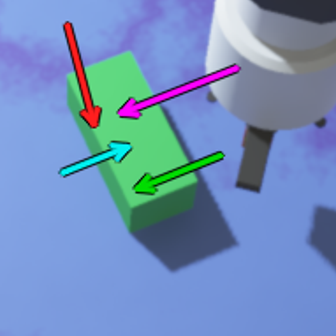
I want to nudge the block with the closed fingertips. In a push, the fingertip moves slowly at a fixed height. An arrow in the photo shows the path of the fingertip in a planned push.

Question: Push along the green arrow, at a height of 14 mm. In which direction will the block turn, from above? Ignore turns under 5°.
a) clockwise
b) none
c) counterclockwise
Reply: a
